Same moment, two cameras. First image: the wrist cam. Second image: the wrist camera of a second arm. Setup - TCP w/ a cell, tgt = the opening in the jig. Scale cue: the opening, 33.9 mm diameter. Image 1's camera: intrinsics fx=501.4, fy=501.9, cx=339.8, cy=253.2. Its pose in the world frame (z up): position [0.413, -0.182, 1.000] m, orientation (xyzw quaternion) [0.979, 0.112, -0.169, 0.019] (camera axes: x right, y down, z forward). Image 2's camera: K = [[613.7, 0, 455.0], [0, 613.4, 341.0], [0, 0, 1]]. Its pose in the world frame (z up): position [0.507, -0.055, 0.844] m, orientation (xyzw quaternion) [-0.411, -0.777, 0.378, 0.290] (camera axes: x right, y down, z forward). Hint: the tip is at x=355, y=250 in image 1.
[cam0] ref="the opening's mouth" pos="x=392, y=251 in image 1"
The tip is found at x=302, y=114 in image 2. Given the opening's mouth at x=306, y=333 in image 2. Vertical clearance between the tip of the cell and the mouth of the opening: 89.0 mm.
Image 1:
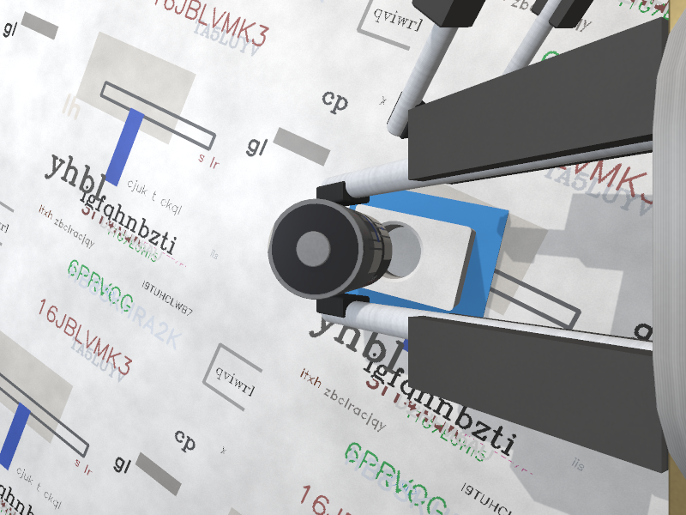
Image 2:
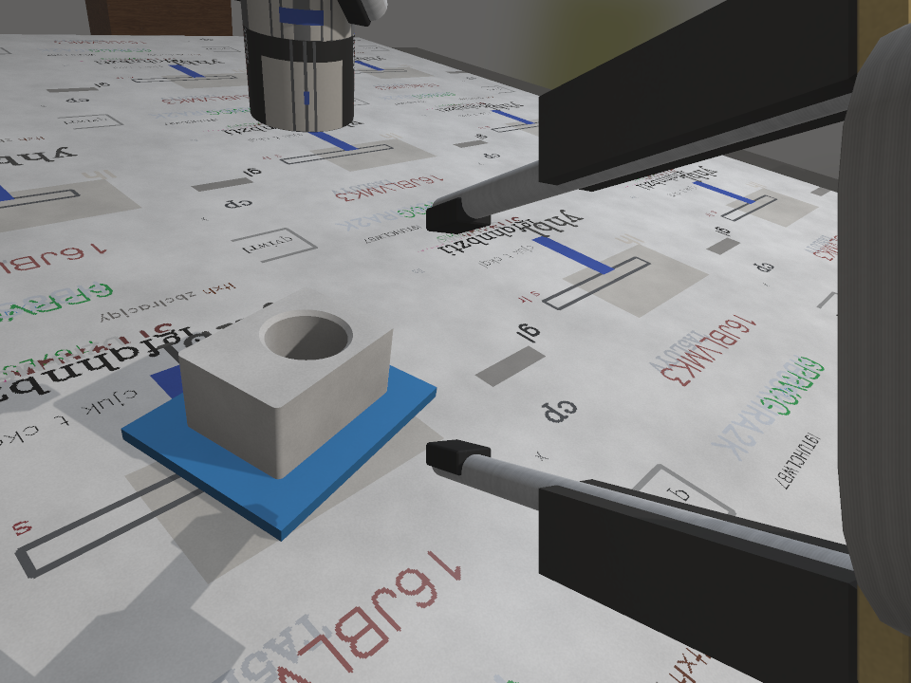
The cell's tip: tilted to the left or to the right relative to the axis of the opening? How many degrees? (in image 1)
5 degrees left
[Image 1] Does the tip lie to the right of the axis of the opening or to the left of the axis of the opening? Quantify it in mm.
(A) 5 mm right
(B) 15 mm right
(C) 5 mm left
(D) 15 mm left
A
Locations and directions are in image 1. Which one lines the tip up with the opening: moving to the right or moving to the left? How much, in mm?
5 mm left
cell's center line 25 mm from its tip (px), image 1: x=341, y=250
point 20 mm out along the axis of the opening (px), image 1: x=384, y=251
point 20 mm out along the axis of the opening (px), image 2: x=307, y=291
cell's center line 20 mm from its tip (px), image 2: x=300, y=49
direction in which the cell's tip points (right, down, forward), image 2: [-0.12, 0.78, 0.61]
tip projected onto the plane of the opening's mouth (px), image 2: x=301, y=338
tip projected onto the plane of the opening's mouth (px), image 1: x=400, y=251
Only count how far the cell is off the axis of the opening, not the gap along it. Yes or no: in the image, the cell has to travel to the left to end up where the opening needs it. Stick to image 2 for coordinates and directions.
No
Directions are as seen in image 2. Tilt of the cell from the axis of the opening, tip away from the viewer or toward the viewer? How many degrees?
4 degrees away
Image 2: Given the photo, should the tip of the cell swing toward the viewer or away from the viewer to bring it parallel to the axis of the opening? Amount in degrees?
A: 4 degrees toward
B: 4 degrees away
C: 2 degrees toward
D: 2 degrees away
A
